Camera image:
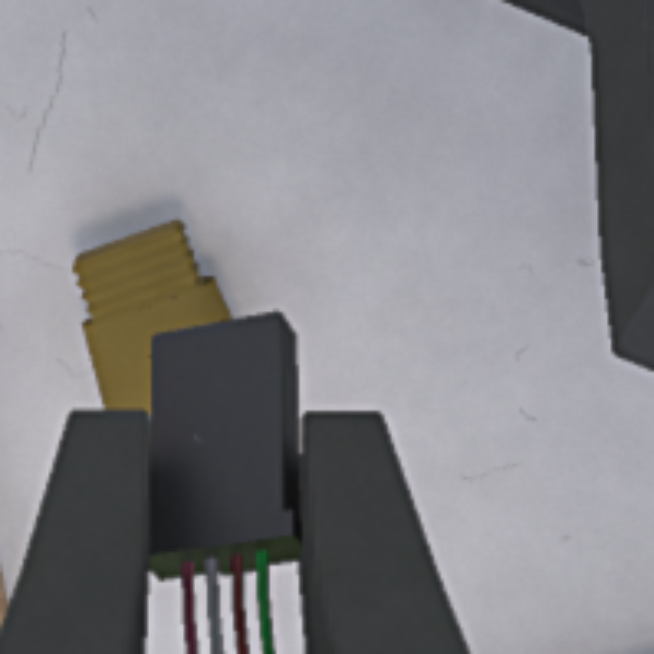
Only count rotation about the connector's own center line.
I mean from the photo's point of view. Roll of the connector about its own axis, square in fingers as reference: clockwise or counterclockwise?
Counterclockwise
